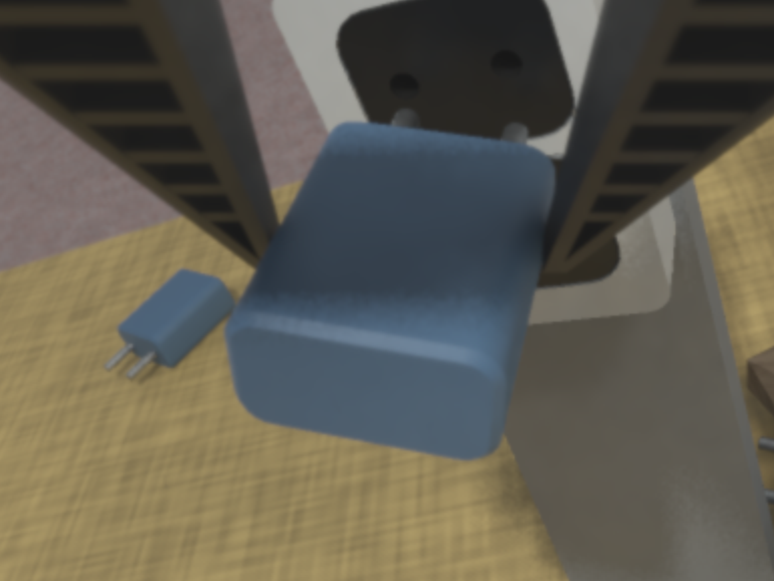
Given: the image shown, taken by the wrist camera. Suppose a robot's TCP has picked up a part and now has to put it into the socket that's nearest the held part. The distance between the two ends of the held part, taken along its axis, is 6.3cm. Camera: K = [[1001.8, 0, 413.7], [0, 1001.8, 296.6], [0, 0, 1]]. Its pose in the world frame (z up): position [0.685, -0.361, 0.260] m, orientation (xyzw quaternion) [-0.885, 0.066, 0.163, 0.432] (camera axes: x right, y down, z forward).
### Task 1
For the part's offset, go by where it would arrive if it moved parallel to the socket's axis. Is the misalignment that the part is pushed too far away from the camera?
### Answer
Yes
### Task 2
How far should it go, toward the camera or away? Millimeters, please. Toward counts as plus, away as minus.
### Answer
+5 mm
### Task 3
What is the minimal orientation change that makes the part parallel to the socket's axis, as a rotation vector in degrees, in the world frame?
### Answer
[0, 0, 0]
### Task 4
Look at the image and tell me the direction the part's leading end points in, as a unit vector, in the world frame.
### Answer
[0.23, 0.97, 0.00]
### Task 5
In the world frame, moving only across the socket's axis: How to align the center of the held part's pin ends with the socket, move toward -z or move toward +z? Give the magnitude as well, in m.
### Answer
+z, 0.006 m
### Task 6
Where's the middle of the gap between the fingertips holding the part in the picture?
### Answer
(412, 256)
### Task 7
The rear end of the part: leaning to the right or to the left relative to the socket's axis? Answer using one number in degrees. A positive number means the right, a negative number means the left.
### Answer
0
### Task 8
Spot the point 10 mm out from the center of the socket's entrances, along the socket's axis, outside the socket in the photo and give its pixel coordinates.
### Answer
(441, 106)
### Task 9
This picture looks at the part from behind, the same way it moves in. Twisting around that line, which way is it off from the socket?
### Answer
Clockwise.
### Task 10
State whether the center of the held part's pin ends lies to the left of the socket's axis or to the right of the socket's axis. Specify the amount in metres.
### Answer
Right, 0.004 m
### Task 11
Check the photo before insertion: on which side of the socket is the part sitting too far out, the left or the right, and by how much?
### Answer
The right, 4 mm
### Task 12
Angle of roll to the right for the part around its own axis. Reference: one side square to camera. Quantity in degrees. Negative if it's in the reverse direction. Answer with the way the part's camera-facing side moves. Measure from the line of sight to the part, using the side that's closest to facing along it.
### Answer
-16
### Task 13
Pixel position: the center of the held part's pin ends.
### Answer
(461, 124)
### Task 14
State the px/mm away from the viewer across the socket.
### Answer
5.0
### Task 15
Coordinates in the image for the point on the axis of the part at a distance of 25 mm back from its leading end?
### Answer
(428, 212)
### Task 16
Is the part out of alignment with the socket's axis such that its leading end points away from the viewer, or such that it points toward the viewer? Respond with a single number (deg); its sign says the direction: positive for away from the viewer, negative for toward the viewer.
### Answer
0
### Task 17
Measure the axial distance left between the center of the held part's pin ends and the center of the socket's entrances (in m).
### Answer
0.006 m
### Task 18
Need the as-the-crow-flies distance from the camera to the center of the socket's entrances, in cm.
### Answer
17.7 cm
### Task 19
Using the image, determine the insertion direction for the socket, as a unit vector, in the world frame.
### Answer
[0.23, 0.97, 0.00]
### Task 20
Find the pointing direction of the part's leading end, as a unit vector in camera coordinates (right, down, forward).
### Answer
[0.24, -0.66, 0.71]
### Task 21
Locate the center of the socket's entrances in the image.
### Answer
(454, 75)
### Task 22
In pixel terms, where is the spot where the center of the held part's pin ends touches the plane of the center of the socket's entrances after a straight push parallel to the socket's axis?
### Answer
(468, 106)
